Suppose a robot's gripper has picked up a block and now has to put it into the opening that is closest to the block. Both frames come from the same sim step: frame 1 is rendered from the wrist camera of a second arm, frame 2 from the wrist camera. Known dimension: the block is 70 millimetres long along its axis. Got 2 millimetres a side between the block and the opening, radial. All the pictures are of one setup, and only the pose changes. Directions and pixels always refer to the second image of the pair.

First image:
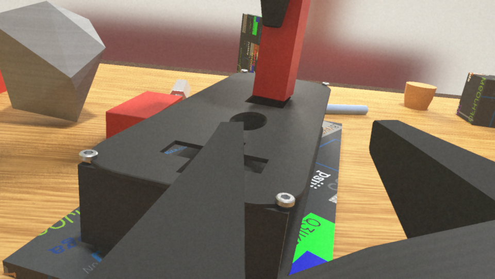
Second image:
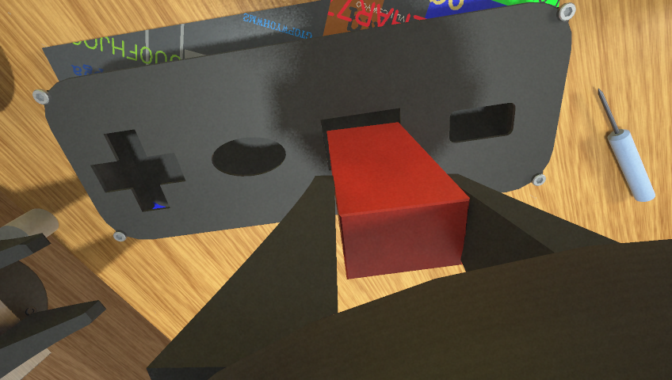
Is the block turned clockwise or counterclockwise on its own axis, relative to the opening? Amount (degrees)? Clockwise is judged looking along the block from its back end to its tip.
Clockwise, 2 degrees
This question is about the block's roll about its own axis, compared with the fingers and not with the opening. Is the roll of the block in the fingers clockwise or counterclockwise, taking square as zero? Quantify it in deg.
Counterclockwise, 6 degrees
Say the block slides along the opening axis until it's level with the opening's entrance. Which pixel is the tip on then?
(363, 146)
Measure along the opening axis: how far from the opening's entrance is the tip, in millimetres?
3.4 mm

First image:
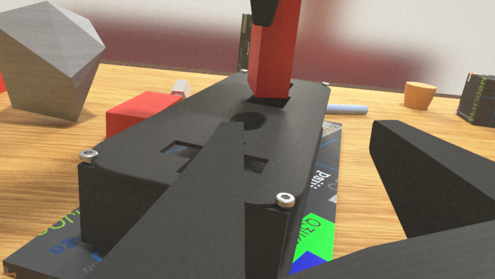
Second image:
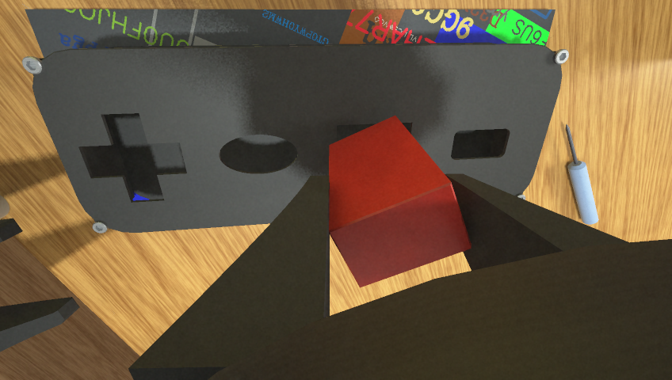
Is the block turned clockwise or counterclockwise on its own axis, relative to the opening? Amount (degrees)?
Counterclockwise, 24 degrees
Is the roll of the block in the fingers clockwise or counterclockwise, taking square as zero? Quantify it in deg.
Counterclockwise, 24 degrees
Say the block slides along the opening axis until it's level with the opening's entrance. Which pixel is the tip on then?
(367, 145)
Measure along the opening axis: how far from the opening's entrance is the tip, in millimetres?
6.6 mm

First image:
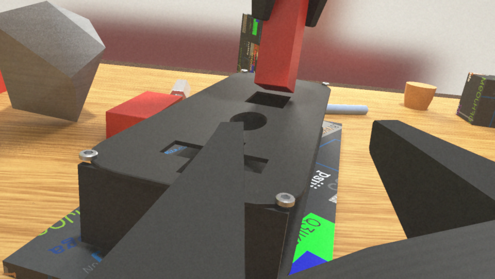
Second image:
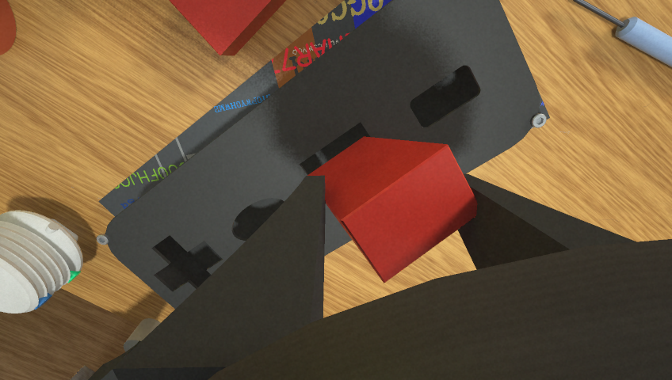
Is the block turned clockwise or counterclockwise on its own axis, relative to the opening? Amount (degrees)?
Clockwise, 3 degrees
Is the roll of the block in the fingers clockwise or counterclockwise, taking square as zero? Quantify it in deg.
Counterclockwise, 33 degrees
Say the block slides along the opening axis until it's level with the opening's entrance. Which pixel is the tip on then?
(347, 169)
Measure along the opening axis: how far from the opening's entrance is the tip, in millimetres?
7.7 mm
